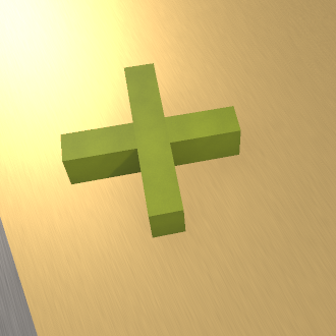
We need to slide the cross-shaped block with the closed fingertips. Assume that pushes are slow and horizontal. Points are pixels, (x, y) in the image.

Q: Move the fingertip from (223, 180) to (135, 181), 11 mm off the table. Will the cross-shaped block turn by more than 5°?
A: Yes

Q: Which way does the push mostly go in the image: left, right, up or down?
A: left
